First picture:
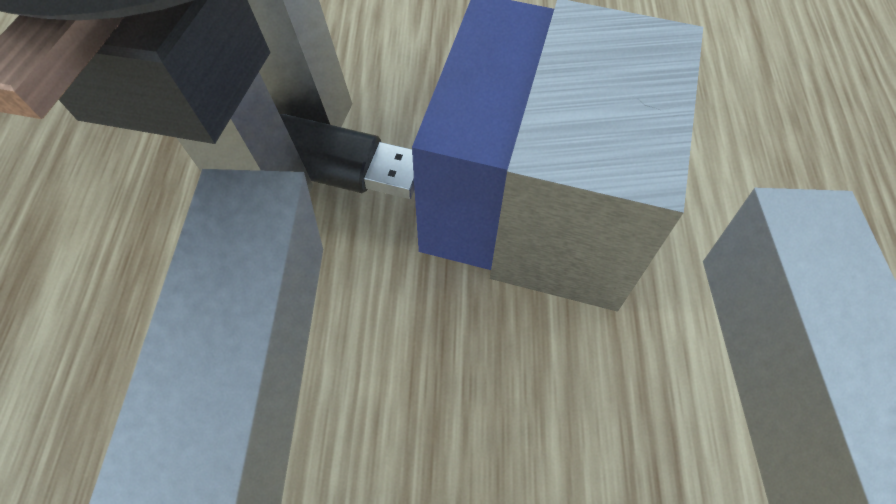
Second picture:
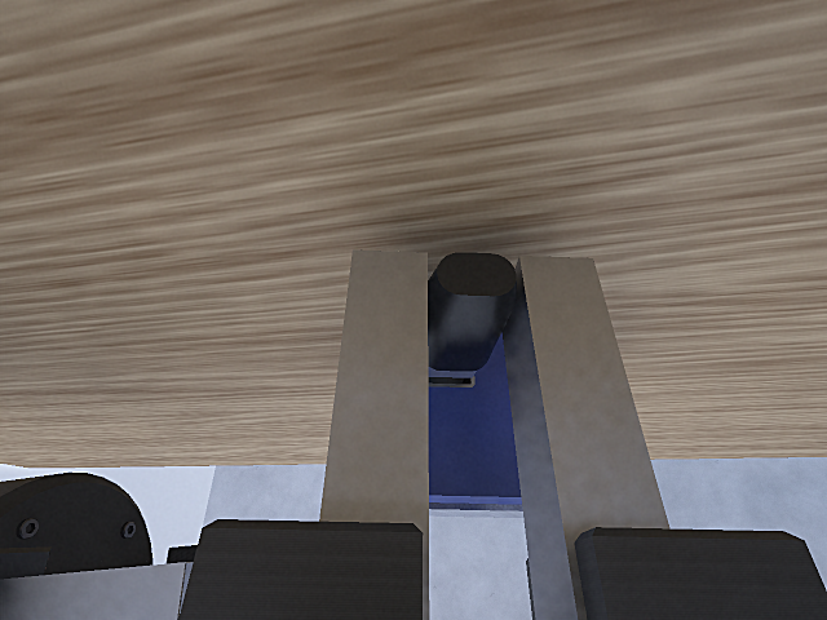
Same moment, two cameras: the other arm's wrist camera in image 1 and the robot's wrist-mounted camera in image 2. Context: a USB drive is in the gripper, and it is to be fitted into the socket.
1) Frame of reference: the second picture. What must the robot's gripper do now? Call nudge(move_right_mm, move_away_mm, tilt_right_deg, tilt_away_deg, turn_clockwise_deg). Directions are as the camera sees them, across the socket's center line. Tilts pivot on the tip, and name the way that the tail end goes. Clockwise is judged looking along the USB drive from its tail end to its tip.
nudge(0.0, 0.0, 0, 0, 0)
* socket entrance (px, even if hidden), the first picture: (433, 179)
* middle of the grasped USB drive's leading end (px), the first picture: (417, 175)
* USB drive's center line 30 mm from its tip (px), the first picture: (305, 149)
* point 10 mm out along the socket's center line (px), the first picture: (395, 170)
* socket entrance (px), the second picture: (447, 374)
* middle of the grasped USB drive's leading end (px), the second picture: (449, 369)
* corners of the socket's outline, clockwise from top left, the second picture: (423, 365), (470, 366), (471, 384), (423, 383)
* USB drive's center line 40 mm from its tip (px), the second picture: (472, 287)
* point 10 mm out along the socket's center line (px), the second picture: (451, 360)
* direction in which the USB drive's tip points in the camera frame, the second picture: [-0.03, 0.47, 0.88]
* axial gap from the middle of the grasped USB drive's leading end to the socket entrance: 4.1 mm
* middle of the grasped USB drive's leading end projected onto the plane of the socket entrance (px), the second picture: (447, 374)
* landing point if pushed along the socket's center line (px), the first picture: (433, 179)
